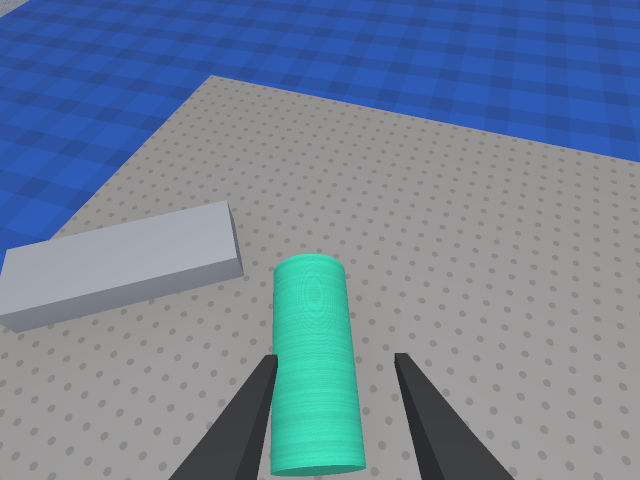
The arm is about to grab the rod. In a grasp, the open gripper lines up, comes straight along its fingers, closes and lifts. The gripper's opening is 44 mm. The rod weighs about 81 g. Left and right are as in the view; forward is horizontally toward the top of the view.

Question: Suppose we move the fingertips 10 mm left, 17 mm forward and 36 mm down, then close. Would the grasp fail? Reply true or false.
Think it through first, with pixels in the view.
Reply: Open fingertips: [268, 350] and [360, 349]
Their height above the table: 7 mm
Way in: clear.
The fingers overlap it by 49 mm from their tips.
Width at the pads: 36 mm
Once gripped, the pads press on it head-on.
Weight: about 81 g
Center of mass: [313, 357]
The pads can hold that.
Answer: false
